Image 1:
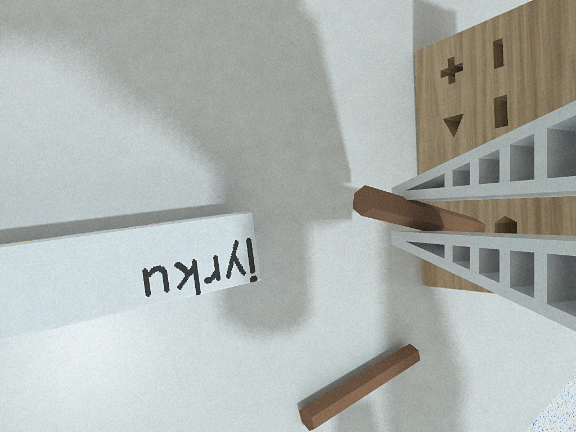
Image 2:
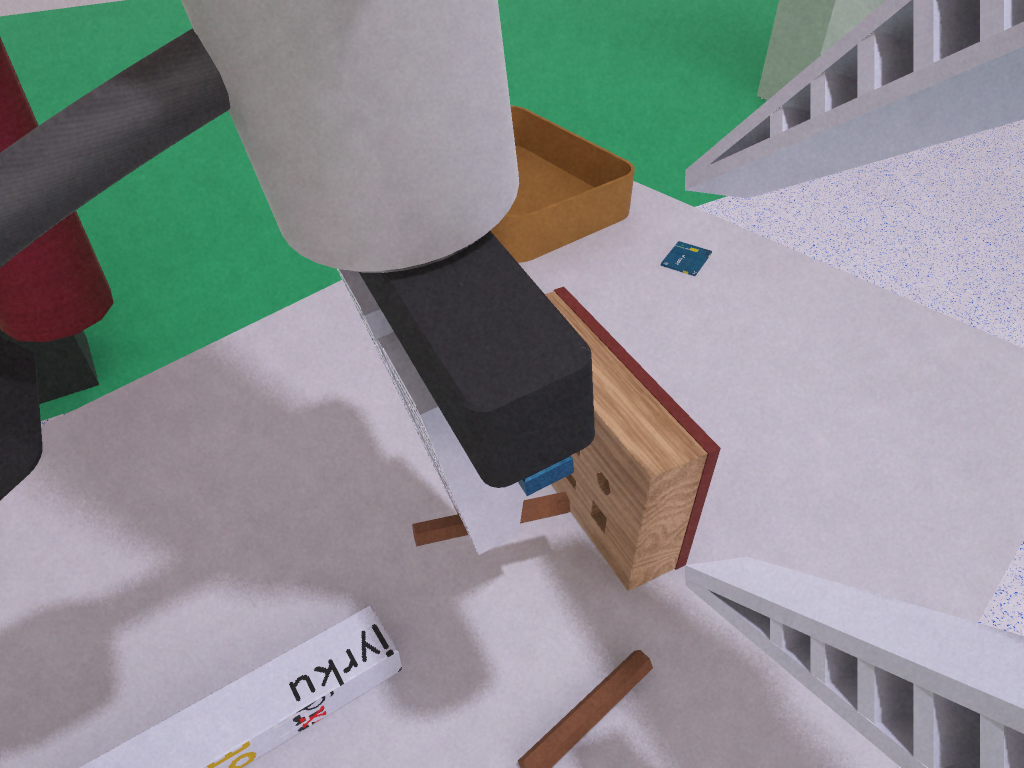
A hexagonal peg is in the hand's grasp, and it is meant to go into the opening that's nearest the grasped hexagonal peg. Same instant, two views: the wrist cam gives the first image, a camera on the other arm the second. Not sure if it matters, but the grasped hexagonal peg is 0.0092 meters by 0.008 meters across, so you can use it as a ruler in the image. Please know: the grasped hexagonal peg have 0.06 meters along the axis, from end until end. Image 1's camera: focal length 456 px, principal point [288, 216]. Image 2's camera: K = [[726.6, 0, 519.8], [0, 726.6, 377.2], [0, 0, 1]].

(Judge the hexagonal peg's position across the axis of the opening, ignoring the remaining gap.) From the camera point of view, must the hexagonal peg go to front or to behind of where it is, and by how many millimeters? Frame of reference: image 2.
To front, 2 mm
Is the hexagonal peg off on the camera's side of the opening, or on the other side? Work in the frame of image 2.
the other side
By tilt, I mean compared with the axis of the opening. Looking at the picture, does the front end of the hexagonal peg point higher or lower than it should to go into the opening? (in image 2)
lower
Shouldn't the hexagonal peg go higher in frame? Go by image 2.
Yes
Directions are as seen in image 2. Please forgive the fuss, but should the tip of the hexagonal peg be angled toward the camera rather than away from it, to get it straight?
No
